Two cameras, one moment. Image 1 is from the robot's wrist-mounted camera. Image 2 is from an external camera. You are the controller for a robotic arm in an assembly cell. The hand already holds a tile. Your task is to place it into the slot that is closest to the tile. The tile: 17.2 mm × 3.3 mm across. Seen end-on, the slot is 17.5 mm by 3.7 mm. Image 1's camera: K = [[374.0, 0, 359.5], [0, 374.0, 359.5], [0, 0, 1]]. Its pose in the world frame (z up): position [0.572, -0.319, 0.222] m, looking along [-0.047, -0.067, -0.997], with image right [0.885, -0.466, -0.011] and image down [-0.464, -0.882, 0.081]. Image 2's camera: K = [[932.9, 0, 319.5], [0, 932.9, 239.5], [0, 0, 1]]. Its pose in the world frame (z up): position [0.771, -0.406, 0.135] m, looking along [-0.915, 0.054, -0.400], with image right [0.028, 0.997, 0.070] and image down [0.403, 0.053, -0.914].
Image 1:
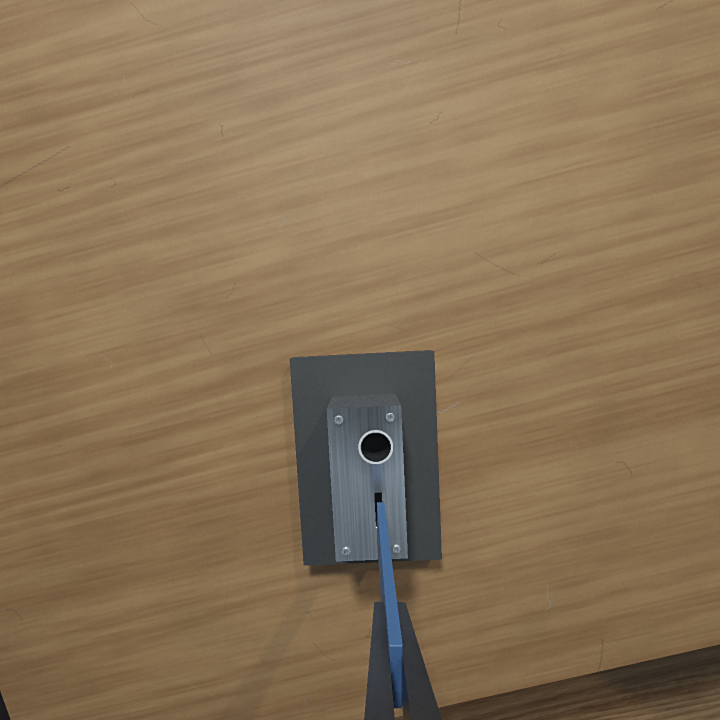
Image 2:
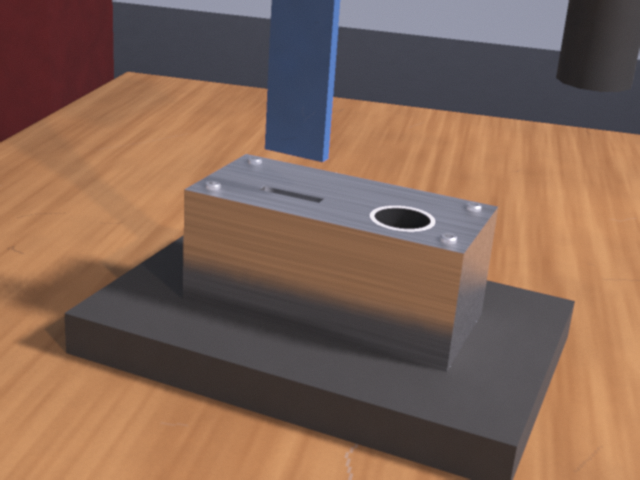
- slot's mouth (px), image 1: (378, 510)
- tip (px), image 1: (380, 520)
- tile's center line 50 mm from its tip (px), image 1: (387, 598)
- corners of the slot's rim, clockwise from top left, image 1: (374, 493), (381, 492), (383, 527), (376, 527)
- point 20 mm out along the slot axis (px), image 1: (380, 532)
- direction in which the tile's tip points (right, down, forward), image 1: [0.01, -0.08, 1.00]
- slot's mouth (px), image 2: (291, 193)
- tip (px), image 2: (296, 154)
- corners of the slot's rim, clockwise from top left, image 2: (258, 189), (264, 185), (323, 198), (318, 202)
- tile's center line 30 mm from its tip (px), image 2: (303, 40)
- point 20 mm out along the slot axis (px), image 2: (295, 121)
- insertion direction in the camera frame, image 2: [-0.07, 0.91, 0.40]
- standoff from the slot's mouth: 11.3 mm
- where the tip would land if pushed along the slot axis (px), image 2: (293, 194)
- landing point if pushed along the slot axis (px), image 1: (379, 508)
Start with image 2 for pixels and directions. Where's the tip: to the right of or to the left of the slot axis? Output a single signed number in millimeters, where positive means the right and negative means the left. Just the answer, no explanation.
0.6
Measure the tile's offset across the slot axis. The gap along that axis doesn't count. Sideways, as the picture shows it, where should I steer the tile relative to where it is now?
Further left
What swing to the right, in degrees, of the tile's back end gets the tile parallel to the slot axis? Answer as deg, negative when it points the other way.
0
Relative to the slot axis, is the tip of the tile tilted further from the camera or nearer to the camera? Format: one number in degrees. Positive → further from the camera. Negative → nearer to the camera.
0
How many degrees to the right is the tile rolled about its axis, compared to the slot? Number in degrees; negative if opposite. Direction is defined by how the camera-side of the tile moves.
-3
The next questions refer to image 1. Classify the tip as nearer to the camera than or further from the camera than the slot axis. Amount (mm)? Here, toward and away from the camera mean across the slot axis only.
nearer, 0.8 mm
